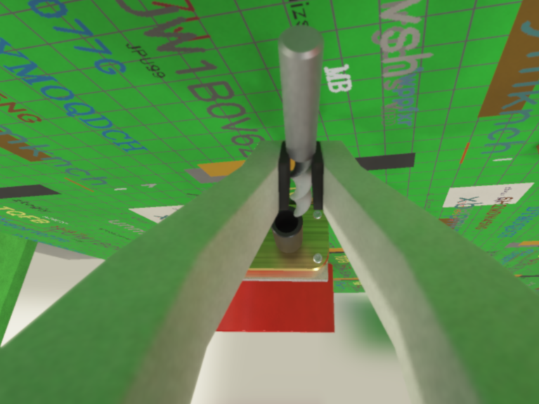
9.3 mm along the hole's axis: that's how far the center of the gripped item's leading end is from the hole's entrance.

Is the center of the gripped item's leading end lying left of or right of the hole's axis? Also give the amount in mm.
6 mm right
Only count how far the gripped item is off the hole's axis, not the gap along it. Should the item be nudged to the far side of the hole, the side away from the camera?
No
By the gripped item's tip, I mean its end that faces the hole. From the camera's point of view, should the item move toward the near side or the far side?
Toward the near side.
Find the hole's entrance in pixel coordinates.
[286, 221]
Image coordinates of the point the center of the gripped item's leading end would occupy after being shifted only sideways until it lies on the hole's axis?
[285, 214]
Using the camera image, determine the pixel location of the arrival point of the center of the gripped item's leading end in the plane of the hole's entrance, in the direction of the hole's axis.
[301, 215]
